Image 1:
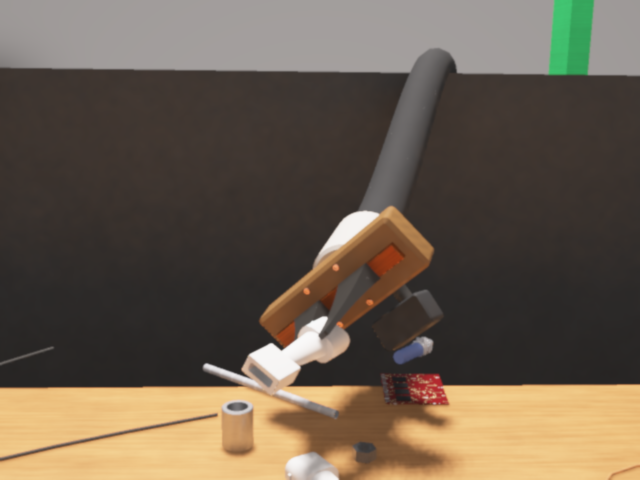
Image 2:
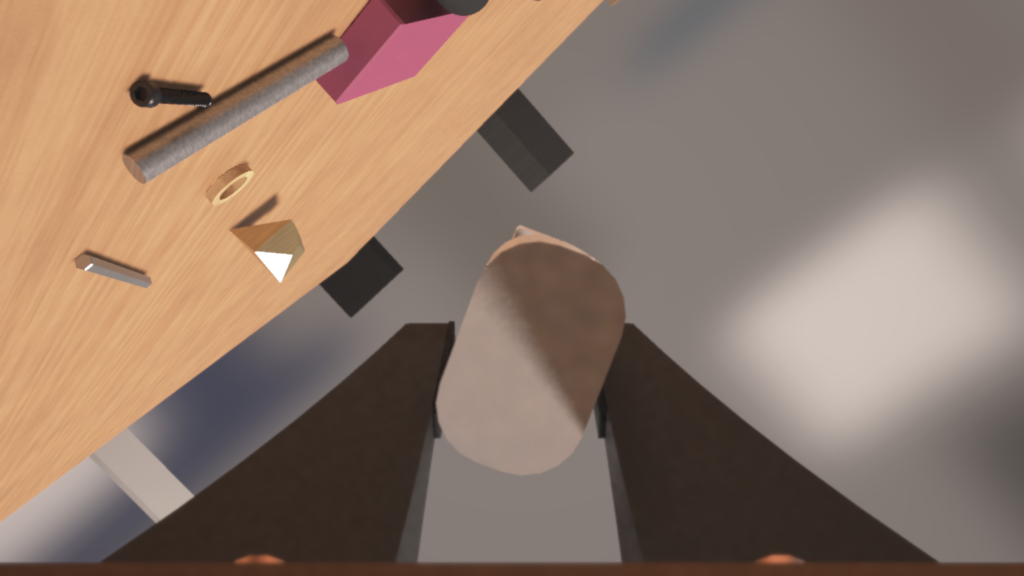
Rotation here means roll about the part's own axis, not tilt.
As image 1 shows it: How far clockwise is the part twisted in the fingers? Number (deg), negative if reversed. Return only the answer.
-20
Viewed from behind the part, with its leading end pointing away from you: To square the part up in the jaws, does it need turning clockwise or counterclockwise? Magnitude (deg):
counterclockwise, 20°
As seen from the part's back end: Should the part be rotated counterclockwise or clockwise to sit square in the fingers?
counterclockwise
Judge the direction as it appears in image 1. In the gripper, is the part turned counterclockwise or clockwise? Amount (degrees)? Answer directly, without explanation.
counterclockwise, 20°
